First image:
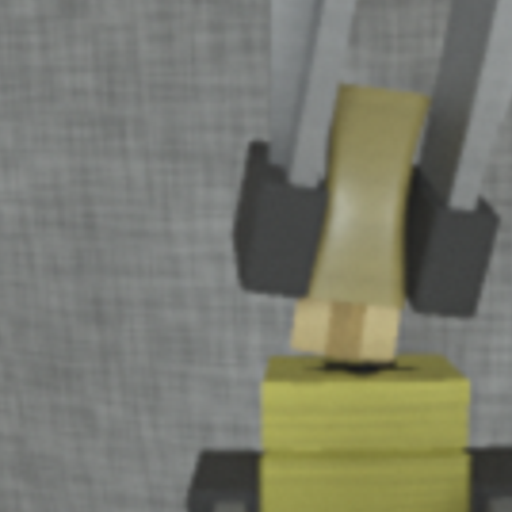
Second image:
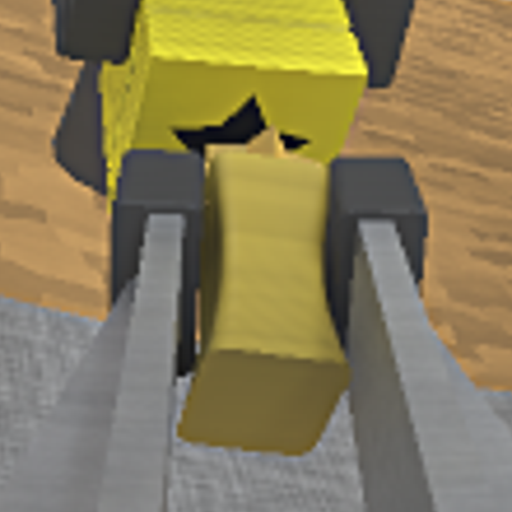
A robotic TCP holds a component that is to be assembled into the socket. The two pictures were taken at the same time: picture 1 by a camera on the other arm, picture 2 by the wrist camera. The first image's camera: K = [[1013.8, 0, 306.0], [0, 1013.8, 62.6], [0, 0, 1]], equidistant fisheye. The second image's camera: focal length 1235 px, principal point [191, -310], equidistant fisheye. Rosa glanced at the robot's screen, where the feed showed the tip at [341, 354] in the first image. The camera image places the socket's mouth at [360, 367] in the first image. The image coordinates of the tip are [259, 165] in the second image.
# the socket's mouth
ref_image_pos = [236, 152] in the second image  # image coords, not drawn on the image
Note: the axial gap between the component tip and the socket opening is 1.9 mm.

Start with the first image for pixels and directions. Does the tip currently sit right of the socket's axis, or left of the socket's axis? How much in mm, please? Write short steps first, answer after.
Tip at [341, 354], socket at [360, 367]
Gap along the axis ≈ 1.9 mm
Pushed straight in, it lands at [341, 367]
Its miss has a component of 19.4 px left
Scale that way ≈ 7.12 px/mm
Offset = 19.4 / 7.12 = 2.7 mm
Final answer: left, 2.7 mm
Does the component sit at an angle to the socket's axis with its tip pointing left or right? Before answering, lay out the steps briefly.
Tip at [341, 354]
30 mm back along its center line: [369, 145]
If it were straight, that would be at [340, 142]
The difference has a component of 28.9 px right
At about 7.04 px/mm, that's 28.9 / 7.04 = 4.1 mm
Its rear end leans asin(4.1 / 30) = 8° that way, so its tip points left
Final answer: left
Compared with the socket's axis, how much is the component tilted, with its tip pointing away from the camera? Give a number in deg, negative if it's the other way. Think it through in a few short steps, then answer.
If it were straight, the component would be seen about 83° from end-on
It's seen about 85° from end-on
Its rear end leans 85 - 83 = 2° farther from the camera, so its tip points closer to the camera
Final answer: -2
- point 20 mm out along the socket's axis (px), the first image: [360, 226]
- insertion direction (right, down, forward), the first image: [0.00, 0.99, -0.16]
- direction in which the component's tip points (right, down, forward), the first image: [-0.14, 0.97, -0.19]
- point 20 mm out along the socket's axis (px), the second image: [260, 269]
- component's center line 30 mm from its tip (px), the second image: [261, 354]
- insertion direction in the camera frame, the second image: [-0.11, -0.35, 0.93]
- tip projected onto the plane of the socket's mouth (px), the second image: [257, 155]
